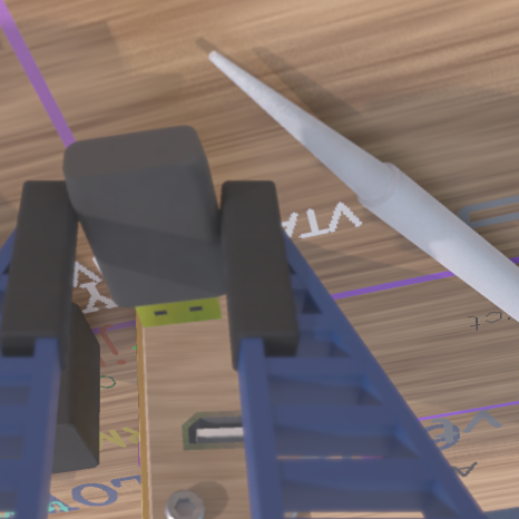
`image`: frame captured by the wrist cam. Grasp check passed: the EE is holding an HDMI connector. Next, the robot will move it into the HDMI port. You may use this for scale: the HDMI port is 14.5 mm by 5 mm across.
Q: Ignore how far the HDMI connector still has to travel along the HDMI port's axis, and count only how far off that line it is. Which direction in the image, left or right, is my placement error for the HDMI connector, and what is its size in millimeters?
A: Left, 10.2 mm
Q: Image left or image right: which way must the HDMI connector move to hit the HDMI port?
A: Image right
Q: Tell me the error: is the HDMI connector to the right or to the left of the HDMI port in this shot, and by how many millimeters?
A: To the left, 10.2 millimeters
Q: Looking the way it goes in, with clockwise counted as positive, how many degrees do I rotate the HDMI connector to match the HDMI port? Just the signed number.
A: -2
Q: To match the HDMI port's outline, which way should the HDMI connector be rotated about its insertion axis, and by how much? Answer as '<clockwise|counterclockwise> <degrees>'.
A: counterclockwise 2
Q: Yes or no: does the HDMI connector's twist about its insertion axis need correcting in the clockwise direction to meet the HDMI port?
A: No
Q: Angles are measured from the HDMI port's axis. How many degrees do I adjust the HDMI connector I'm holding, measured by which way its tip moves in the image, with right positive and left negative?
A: -12°
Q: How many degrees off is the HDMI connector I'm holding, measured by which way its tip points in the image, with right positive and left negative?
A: 12°
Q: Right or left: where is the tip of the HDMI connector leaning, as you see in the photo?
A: right
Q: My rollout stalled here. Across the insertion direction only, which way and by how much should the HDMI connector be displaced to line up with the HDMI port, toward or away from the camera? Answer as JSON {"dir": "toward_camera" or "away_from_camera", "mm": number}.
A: {"dir": "toward_camera", "mm": 11.9}
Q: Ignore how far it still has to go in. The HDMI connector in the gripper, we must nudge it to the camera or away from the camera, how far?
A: To the camera, 11.9 mm.
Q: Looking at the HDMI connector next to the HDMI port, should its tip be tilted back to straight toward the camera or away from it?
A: Its tip should be tilted back toward the camera.
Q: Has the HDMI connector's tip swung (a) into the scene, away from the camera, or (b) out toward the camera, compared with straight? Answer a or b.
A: a
